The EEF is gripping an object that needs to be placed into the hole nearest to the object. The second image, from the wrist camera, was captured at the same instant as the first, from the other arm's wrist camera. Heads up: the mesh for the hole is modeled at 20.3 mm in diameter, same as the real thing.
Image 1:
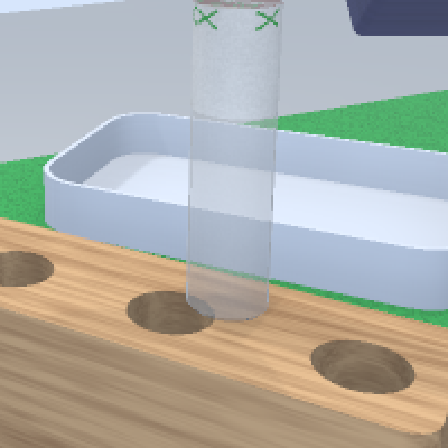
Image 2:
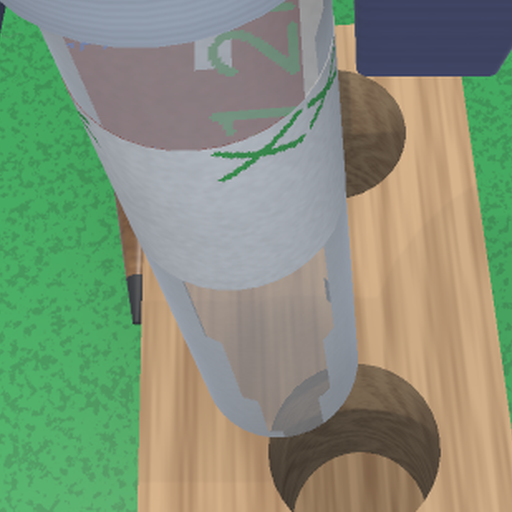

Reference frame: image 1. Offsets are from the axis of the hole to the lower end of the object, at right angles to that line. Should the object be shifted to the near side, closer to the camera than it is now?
Yes

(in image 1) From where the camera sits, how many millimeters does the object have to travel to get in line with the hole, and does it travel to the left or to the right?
12.7 mm, to the left

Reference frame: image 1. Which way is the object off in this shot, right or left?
It's off to the right.

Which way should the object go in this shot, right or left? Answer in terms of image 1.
It should go left.
